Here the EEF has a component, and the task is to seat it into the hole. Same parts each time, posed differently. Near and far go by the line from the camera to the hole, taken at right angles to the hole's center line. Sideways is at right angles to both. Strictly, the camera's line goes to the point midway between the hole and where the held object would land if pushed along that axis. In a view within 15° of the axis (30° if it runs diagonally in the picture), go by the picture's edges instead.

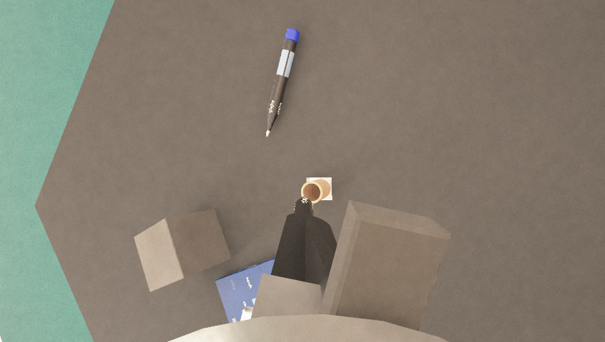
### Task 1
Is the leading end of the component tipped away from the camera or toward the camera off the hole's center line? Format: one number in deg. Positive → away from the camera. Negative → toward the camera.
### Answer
13
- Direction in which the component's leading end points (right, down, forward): [-0.02, -0.18, 0.98]

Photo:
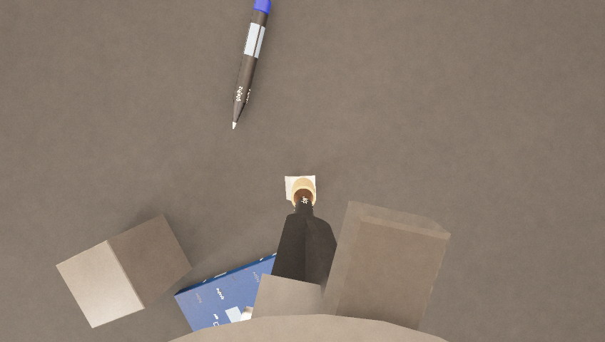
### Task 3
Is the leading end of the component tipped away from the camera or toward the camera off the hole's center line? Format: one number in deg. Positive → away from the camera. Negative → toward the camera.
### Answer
0
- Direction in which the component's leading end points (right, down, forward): [-0.02, -0.18, 0.98]

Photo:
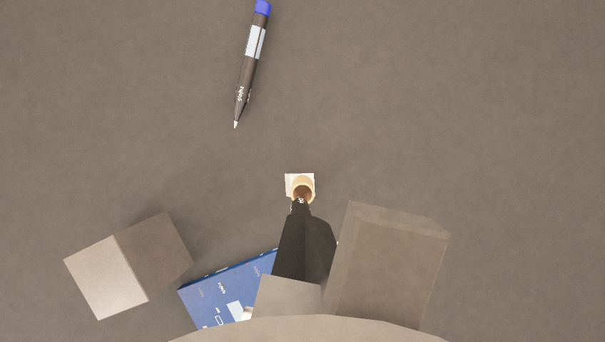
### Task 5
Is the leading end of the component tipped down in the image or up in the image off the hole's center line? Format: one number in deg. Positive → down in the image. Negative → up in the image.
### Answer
0
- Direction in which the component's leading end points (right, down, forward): [-0.07, -0.18, 0.98]

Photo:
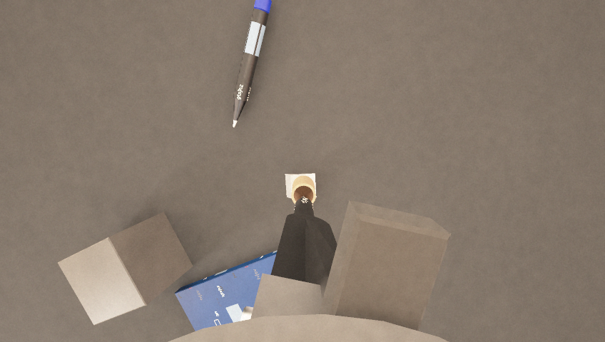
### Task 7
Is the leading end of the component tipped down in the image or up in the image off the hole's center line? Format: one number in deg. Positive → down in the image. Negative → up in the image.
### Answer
0
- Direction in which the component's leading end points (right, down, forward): [-0.02, -0.18, 0.98]

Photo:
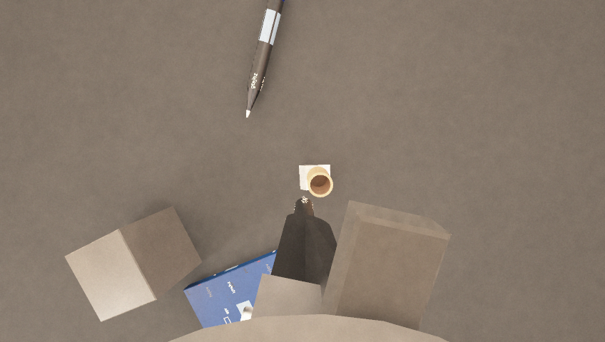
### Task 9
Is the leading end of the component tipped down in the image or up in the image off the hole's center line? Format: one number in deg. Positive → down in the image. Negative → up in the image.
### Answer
-1
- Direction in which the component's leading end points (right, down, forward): [-0.02, -0.18, 0.98]

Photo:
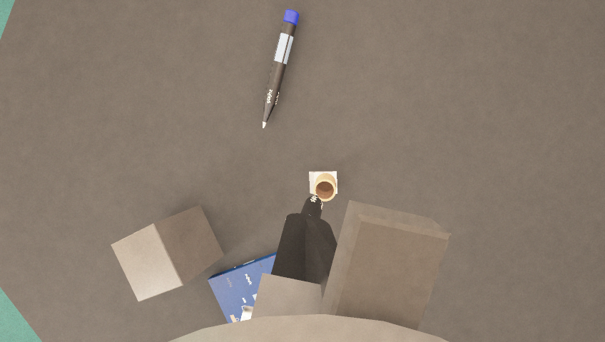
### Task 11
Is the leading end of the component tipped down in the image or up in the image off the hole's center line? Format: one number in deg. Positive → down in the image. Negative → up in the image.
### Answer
-2
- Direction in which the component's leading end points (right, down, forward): [0.11, -0.20, 0.97]
